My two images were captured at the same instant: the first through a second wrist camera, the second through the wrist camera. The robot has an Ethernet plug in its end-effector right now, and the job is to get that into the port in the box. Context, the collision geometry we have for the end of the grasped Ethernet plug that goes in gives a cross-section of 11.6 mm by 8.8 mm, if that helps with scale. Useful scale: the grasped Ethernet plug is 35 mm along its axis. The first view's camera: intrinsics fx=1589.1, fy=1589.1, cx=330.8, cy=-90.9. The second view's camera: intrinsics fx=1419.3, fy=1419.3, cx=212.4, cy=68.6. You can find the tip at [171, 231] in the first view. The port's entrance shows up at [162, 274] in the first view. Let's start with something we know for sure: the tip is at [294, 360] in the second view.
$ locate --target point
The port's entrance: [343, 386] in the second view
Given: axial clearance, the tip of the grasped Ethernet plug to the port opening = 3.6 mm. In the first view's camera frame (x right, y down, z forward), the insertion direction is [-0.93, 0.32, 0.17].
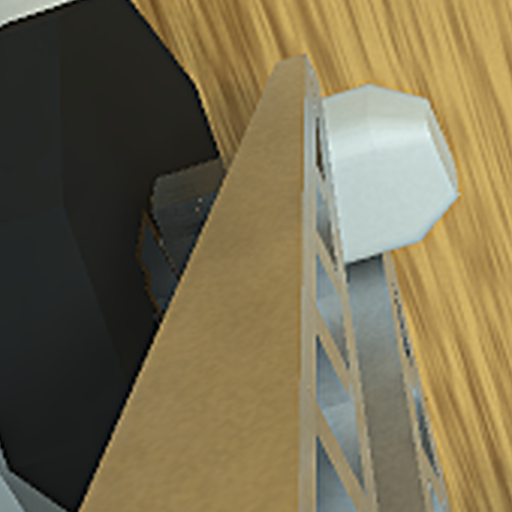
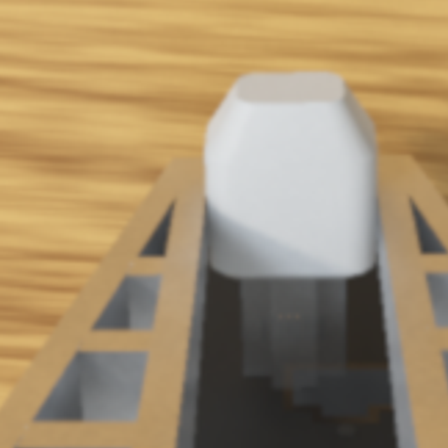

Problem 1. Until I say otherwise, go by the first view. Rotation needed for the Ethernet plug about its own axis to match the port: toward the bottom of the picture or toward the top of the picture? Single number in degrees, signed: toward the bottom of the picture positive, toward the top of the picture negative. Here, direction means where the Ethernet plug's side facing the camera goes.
0
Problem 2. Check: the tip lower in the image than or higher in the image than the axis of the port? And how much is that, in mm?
4.7 mm higher
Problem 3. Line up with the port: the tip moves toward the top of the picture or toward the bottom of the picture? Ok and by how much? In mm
4.7 mm down
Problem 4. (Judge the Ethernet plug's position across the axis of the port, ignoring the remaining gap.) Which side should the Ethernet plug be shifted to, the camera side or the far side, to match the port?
The far side, 3.3 mm.
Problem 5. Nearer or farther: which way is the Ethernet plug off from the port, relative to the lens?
Nearer
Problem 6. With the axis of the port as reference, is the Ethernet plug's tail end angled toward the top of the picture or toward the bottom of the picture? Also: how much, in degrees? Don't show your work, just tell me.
0°
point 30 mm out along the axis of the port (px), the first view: [390, 205]
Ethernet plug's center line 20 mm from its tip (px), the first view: [323, 184]
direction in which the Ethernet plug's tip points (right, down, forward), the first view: [-0.93, 0.32, 0.17]
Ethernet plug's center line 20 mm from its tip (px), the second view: [291, 210]
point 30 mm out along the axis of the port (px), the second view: [344, 159]
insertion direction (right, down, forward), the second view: [0.04, 0.92, 0.40]
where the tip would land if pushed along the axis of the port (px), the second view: [294, 386]
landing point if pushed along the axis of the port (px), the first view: [144, 239]
